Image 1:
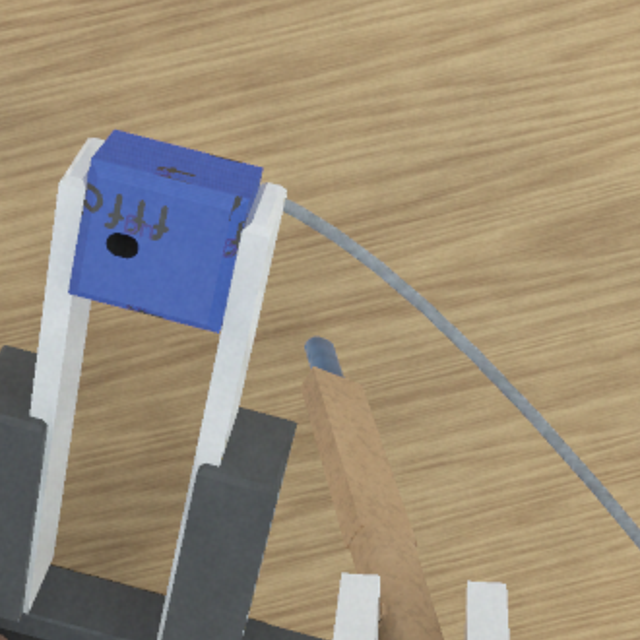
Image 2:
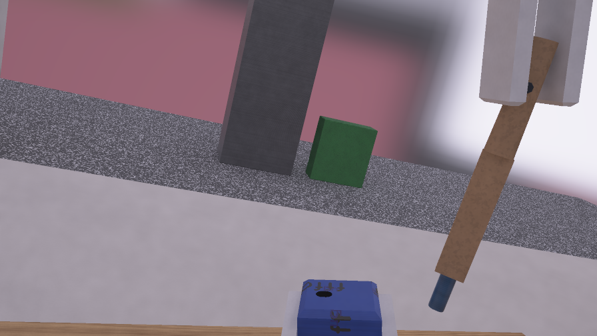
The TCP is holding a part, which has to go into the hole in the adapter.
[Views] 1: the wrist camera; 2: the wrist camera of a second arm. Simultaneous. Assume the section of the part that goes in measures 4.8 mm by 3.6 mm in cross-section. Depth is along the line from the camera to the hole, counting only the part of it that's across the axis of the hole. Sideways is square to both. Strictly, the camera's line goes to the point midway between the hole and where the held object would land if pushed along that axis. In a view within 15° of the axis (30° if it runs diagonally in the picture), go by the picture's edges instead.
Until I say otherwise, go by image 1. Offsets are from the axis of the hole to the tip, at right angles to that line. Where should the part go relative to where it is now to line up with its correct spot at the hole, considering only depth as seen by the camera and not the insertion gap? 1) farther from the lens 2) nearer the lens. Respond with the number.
2
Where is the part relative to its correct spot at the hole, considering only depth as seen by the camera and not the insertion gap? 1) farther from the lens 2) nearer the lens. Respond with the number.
1
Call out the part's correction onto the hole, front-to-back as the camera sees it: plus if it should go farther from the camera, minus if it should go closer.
-2.0 mm
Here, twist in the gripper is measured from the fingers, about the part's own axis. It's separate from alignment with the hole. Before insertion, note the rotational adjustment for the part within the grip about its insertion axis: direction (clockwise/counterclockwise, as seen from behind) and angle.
Counterclockwise, 29°
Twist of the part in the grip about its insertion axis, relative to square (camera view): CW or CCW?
CW
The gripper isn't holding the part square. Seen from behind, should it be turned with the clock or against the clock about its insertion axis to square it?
It should be turned against the clock.
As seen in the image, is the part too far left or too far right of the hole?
Too far right
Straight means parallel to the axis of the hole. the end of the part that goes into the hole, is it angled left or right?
left
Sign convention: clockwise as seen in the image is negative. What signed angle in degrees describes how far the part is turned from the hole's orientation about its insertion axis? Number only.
-16
